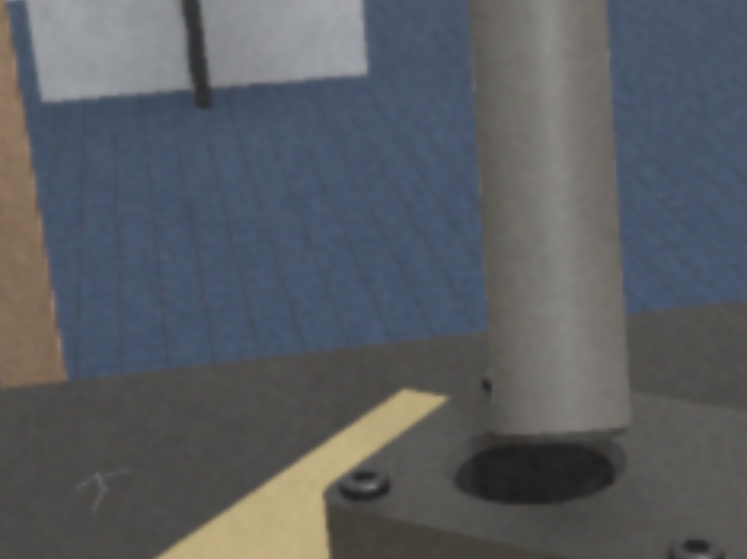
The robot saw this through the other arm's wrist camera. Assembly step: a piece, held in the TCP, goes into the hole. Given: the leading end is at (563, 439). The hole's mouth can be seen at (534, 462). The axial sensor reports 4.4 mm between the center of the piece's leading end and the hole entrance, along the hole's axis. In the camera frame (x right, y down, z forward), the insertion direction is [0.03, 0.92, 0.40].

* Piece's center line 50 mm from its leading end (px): (540, 66)
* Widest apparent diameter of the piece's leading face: 116 px
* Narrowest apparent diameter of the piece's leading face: 6 px
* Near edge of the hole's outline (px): (535, 499)
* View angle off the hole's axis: 64°
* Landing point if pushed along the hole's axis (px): (564, 468)

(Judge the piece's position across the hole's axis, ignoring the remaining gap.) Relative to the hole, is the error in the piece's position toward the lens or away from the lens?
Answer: Toward the lens

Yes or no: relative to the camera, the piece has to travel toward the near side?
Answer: No

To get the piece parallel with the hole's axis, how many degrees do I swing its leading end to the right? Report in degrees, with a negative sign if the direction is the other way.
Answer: -1

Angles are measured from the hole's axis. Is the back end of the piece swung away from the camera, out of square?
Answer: Yes

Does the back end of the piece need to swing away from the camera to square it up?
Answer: No
